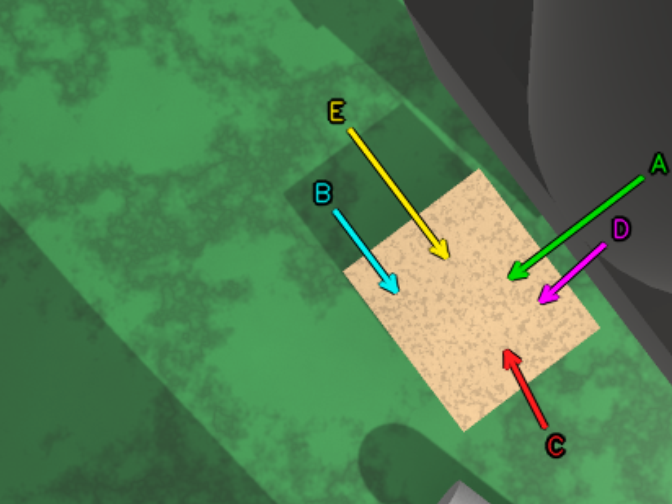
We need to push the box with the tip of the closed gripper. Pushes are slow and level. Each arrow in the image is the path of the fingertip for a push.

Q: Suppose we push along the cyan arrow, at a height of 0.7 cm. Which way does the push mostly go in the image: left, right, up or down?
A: down

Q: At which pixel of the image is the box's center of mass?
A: (474, 297)

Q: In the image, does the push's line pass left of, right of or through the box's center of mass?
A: Left of it

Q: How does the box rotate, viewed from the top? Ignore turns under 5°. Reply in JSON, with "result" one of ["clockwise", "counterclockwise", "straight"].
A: {"result": "counterclockwise"}
